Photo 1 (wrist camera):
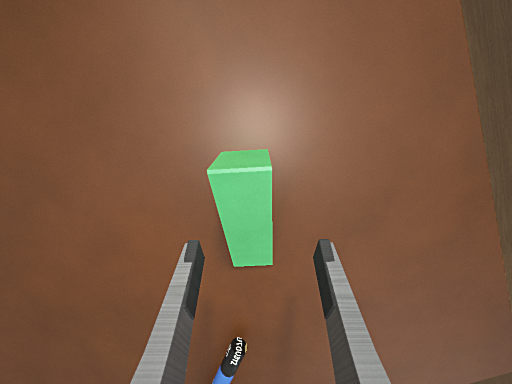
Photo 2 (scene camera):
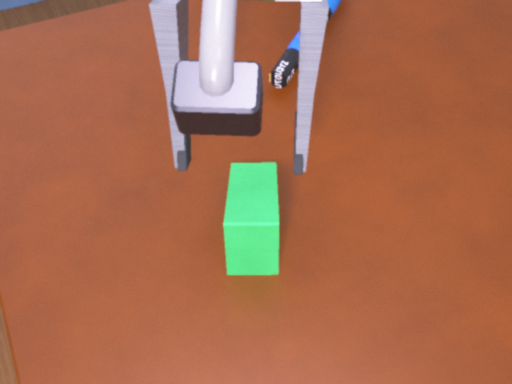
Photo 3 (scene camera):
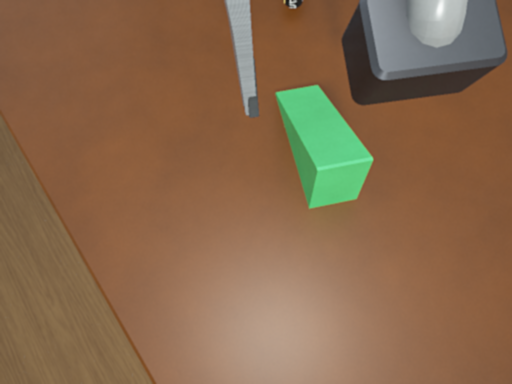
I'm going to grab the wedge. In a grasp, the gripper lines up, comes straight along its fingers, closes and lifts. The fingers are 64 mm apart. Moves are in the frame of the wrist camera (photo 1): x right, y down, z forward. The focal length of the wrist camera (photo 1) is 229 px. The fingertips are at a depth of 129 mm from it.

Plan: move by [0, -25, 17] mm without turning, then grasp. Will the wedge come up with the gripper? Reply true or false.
true

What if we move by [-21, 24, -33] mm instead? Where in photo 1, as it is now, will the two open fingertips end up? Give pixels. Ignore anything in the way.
[133, 326] and [285, 326]

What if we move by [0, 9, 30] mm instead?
[212, 251] and [304, 250]

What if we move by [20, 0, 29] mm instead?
[240, 238] and [333, 238]

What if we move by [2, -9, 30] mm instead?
[215, 225] and [307, 224]
